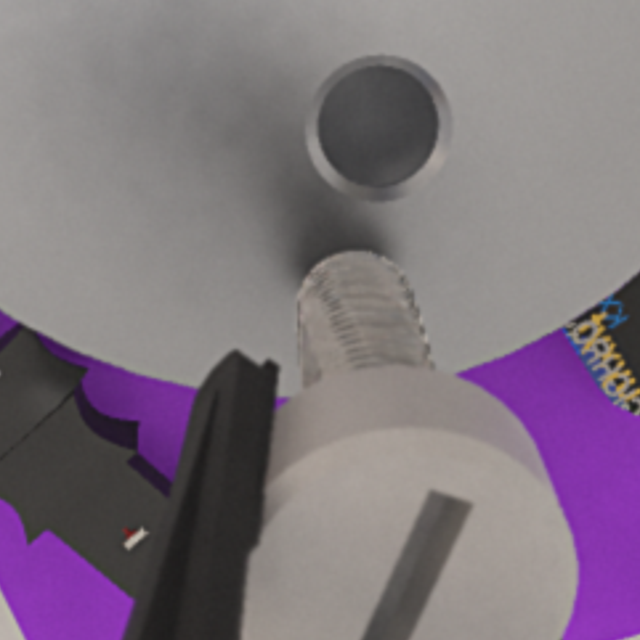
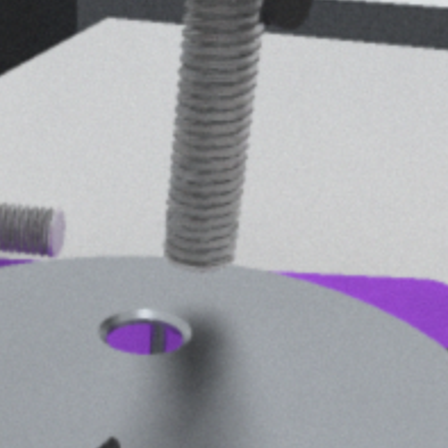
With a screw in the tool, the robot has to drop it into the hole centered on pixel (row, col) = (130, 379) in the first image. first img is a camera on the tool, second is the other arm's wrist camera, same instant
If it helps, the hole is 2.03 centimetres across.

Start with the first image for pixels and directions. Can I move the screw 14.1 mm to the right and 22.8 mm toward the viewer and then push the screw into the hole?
Not yet. Swing the screw's rear end 2.3 degrees to the right and 3.1 degrees away from the viewer, pivoting on its tip. Then make that move, and slide it straight in.
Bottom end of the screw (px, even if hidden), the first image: [356, 306]
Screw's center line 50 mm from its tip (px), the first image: [375, 426]
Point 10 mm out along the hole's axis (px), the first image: [387, 146]
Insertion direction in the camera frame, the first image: [-0.16, -0.47, 0.87]
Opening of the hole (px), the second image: [144, 331]
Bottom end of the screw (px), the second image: [198, 256]
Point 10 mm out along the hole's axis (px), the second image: [145, 297]
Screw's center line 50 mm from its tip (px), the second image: [217, 76]
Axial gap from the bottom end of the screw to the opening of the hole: 11.1 mm
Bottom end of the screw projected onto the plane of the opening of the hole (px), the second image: [196, 292]
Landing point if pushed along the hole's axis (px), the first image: [348, 283]

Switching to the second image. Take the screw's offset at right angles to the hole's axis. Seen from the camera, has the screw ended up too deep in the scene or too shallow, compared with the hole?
Too deep

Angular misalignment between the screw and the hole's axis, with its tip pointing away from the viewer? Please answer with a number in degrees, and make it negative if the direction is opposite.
3.0
